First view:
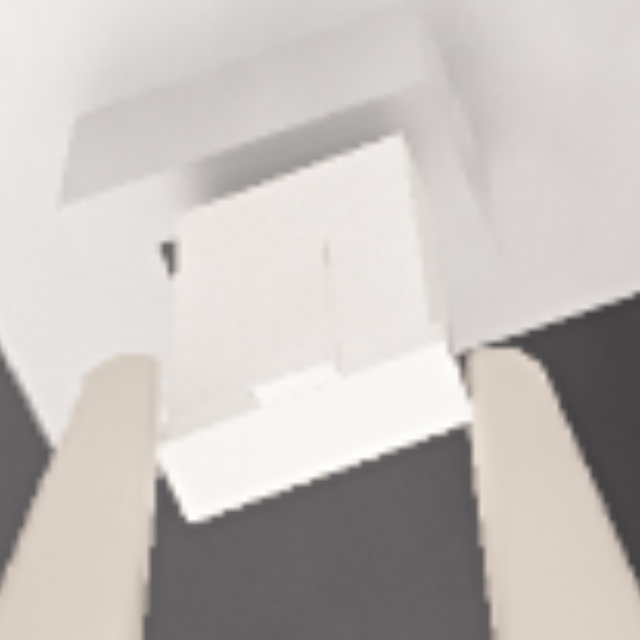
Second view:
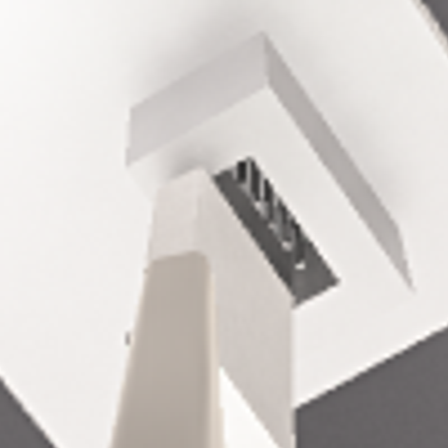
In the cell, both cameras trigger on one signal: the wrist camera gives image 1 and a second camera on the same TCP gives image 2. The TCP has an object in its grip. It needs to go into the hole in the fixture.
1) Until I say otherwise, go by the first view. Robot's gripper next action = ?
Swing the object's rear end 3° away from the camera, pivoting on its leading end. Shift the object 2 mm left and 5 mm away from the camera. Then push it straight in.
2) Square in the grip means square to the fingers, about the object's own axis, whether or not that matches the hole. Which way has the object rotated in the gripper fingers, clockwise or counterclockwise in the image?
Counterclockwise
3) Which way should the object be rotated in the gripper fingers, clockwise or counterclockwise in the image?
Clockwise
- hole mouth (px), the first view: [281, 238]
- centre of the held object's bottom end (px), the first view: [302, 202]
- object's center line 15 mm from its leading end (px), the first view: [309, 323]
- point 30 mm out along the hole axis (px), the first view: [277, 531]
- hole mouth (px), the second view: [272, 233]
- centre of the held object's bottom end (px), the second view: [225, 241]
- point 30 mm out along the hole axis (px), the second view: [290, 436]
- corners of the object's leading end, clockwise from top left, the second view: [156, 187], [201, 163], [292, 294], [248, 317]
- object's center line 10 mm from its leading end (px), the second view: [221, 300]
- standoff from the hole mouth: 2 mm
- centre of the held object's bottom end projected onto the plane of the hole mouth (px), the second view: [224, 228]
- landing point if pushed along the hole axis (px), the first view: [302, 183]
